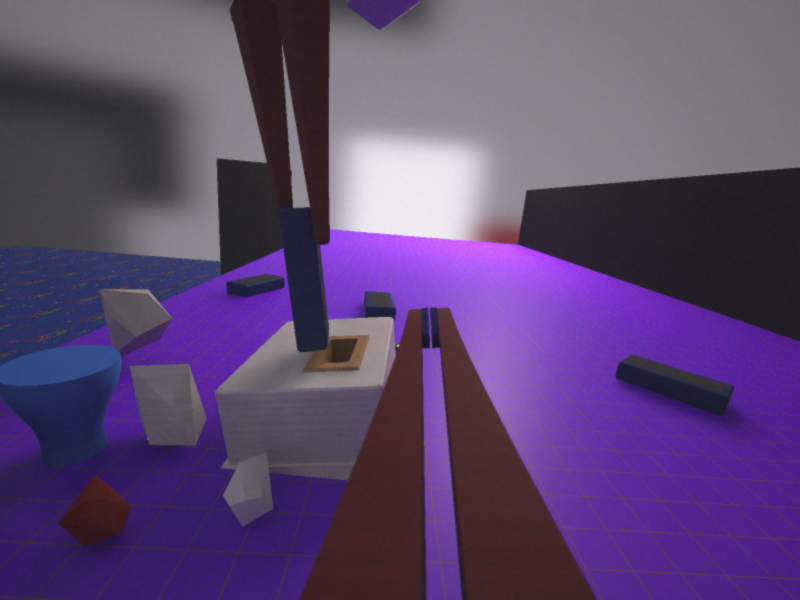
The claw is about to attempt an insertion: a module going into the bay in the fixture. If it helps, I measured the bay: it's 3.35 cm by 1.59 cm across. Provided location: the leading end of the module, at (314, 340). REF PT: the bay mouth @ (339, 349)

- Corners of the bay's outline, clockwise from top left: (331, 339), (358, 338), (348, 362), (316, 363)
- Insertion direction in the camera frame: [0.06, 0.97, 0.25]
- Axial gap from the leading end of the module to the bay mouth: 0.0051 m
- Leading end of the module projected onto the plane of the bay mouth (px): (315, 349)
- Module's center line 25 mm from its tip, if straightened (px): (309, 295)

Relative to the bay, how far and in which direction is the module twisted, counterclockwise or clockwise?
It's twisted 11° counterclockwise.

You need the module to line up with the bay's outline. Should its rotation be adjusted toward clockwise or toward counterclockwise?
It should be adjusted toward clockwise.

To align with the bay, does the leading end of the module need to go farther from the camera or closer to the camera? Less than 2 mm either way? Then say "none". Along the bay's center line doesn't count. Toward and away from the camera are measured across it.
Closer

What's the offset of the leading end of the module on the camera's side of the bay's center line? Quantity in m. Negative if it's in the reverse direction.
-0.0054

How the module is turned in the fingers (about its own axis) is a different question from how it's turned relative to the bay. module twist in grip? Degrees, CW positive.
+27°

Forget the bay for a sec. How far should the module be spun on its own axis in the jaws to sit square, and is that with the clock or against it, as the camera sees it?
27 degrees against the clock

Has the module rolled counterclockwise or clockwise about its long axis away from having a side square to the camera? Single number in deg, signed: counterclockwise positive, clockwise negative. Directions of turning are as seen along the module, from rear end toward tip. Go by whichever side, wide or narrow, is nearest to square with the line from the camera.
-6

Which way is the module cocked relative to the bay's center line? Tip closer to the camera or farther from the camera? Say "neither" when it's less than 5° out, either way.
neither
